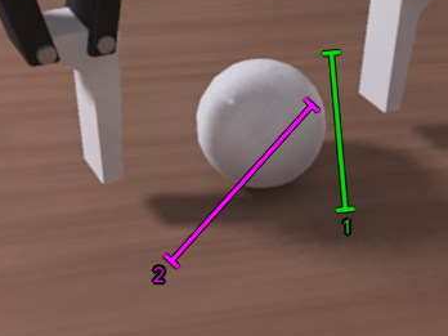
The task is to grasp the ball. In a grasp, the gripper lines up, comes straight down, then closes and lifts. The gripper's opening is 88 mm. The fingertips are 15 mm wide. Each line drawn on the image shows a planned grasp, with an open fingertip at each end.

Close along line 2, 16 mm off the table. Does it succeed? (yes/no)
yes
